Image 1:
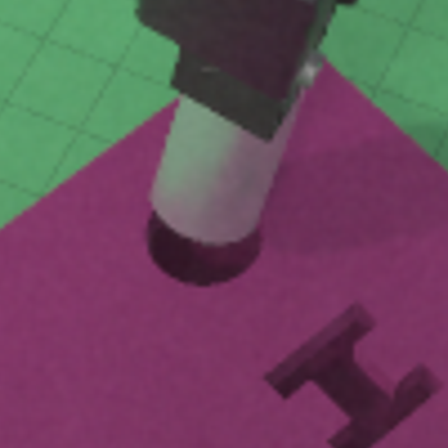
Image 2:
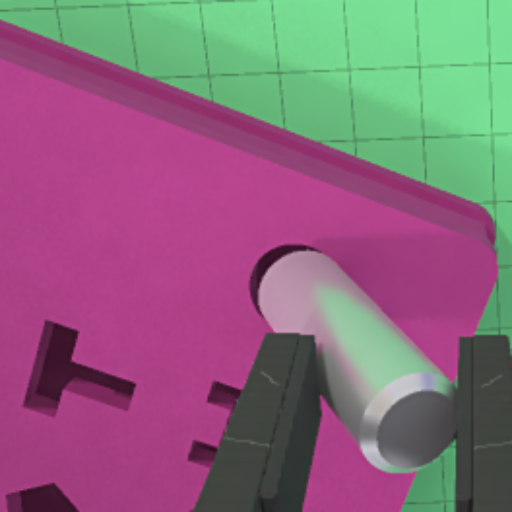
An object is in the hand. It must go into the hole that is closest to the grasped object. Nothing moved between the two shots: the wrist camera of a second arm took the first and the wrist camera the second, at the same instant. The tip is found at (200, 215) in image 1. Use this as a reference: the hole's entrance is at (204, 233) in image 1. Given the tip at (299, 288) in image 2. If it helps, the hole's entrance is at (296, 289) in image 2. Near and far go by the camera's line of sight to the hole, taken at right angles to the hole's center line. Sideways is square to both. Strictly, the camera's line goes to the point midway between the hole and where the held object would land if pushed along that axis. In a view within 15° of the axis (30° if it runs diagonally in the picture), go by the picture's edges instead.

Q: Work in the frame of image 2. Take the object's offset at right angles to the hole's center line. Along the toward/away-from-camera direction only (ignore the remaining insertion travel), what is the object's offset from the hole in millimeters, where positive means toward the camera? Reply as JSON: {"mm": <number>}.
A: {"mm": 1.4}

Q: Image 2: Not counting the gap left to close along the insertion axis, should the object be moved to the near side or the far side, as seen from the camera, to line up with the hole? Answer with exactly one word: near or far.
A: far

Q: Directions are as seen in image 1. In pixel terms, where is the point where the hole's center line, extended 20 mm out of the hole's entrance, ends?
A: (198, 164)

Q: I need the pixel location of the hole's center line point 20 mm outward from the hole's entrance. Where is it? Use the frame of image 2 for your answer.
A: (277, 326)

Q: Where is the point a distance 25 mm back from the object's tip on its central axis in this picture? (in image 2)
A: (346, 345)

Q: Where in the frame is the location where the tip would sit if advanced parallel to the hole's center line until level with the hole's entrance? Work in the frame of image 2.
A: (301, 283)

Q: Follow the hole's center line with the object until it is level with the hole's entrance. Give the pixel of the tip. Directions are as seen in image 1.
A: (201, 225)
